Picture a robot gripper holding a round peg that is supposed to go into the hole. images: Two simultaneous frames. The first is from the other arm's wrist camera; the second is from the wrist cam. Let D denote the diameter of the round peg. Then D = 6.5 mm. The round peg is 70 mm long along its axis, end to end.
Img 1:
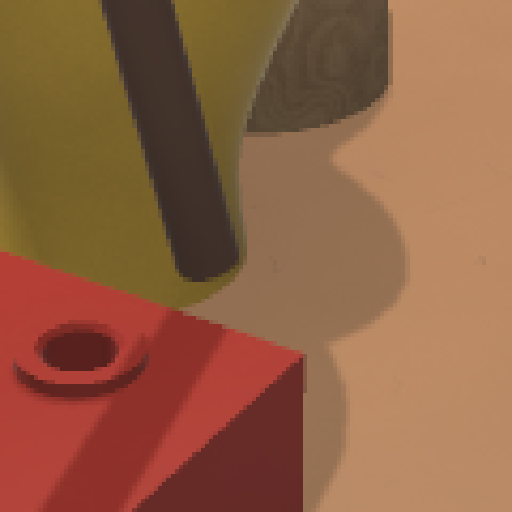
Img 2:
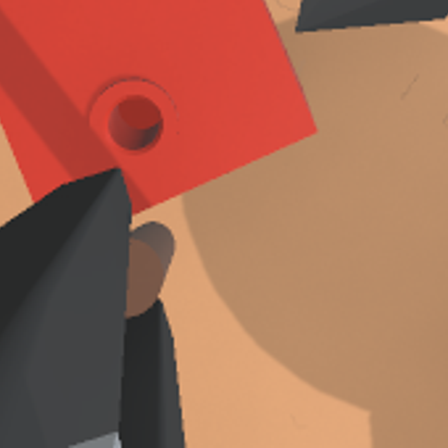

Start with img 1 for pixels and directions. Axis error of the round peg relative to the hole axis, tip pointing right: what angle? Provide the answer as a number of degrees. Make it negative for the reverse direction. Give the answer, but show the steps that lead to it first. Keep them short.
Tip at (207, 260)
20 mm back along its center line: (162, 96)
If it were straight, that would be at (206, 81)
The difference has a component of 44.2 px left
At about 10.49 px/mm, that's 44.2 / 10.49 = 4.2 mm
Its back end leans asin(4.2 / 20) = 12° that way, so its tip points right
Final answer: +12

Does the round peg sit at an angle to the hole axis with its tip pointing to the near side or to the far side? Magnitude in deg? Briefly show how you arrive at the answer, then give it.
If it were straight, the round peg would be seen about 59° from end-on
It's seen about 54° from end-on
Its back end leans 59 - 54 = 5° to the near side, so its tip points to the far side
Final answer: Far side, 5°

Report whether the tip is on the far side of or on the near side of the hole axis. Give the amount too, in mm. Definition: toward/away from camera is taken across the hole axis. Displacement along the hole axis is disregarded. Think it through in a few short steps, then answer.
Tip at (207, 260), hole at (80, 346)
Gap along the axis ≈ 2.4 mm
Pushed straight in, it lands at (207, 280)
Its miss has a component of 61.1 px to the far side
Scale that way ≈ 5.54 px/mm
Offset = 61.1 / 5.54 = 11.0 mm
Final answer: Far side, 11.0 mm
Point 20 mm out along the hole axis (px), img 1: (73, 162)
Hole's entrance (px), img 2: (133, 125)
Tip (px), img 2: (152, 246)
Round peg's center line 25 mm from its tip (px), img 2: (145, 254)
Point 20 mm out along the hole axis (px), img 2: (121, 154)
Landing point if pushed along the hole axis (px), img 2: (153, 241)

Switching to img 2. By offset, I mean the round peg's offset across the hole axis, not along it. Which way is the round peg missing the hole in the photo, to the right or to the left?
It's missing it to the right.

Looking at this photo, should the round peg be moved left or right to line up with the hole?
It should be moved left.

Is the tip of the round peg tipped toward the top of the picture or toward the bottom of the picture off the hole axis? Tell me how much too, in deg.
Down, 13°

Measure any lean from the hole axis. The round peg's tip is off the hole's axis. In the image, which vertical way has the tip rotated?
Down
